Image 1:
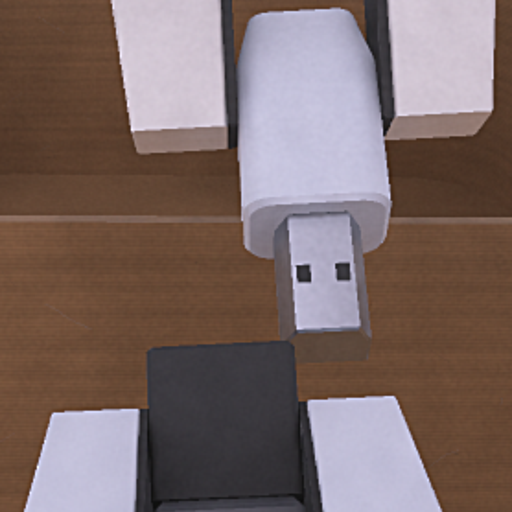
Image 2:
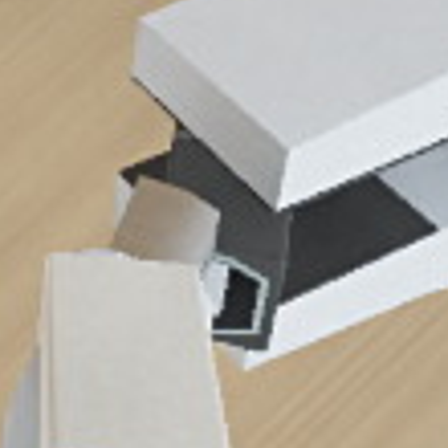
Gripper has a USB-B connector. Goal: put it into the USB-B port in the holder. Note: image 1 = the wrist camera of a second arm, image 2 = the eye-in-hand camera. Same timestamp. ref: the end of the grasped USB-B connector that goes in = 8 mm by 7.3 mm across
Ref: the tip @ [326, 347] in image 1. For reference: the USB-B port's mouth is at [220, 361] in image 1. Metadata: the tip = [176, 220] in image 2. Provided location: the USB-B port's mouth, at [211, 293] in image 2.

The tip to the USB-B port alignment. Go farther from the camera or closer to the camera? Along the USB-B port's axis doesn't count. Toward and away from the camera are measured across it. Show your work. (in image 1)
Image 1: tip at [326, 347], USB-B port at [220, 361]
Image 2: tip at [176, 220], USB-B port at [211, 293]
Let g be the gap along the axis, d the offset away from image 1's camera, and s the offset to the right in image 1
s ≈ 9.4 mm
In image 1 it looks 0.8 mm out along the axis: 0.96 g - 0.27 d + 0.01 s = 0.8
In image 2 it looks -3.8 mm across the axis (right is positive): -1.0 d + 0.07 s = -3.8
Solving: g = 2.0 mm, d = 4.5 mm
=> Closer
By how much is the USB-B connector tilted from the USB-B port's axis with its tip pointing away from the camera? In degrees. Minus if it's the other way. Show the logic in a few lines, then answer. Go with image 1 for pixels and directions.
Tip at [326, 347]
30 mm back along its center line: [302, 71]
If it were straight, that would be at [303, 50]
The difference has a component of 18.6 px farther from the camera
At about 4.72 px/mm, that's 18.6 / 4.72 = 3.9 mm
Its rear end leans asin(3.9 / 30) = 7° that way, so its tip points closer to the camera
=> -7
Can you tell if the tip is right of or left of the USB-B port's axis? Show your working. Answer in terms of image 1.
Tip at [326, 347], USB-B port at [220, 361]
Gap along the axis ≈ 2.0 mm
Pushed straight in, it lands at [328, 368]
Its miss has a component of 107.1 px right
Scale that way ≈ 11.34 px/mm
Offset = 107.1 / 11.34 = 9.4 mm
=> Right
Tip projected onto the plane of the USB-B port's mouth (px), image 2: [178, 205]
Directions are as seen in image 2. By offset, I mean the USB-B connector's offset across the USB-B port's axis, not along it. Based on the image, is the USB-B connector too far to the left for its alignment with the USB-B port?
Yes
